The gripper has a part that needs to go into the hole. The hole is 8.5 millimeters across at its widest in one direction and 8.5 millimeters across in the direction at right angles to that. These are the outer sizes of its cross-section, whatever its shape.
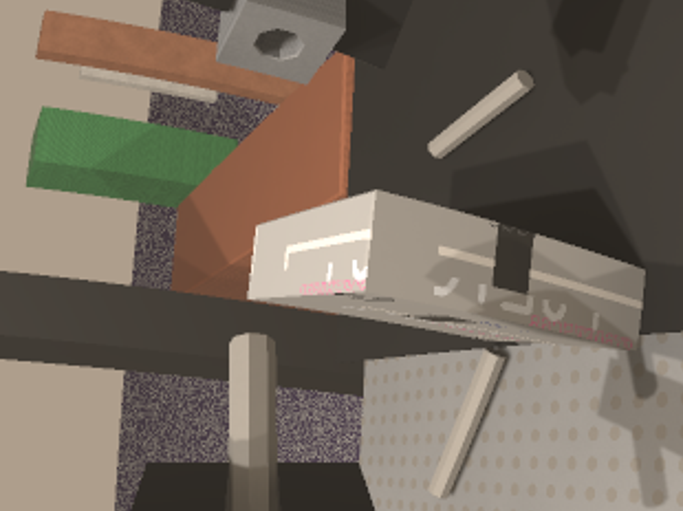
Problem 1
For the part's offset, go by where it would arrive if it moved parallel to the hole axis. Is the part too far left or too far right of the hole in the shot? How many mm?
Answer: Left, 2 mm
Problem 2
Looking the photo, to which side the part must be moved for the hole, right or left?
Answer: Right
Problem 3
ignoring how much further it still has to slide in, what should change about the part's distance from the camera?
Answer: make it closer
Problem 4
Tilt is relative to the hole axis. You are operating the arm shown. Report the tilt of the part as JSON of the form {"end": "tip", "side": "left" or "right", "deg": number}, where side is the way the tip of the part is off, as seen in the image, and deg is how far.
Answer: {"end": "tip", "side": "left", "deg": 3.4}
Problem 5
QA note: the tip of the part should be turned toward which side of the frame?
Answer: Right
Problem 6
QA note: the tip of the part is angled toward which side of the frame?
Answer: Left
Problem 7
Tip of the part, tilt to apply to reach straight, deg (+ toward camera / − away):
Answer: 5.7°
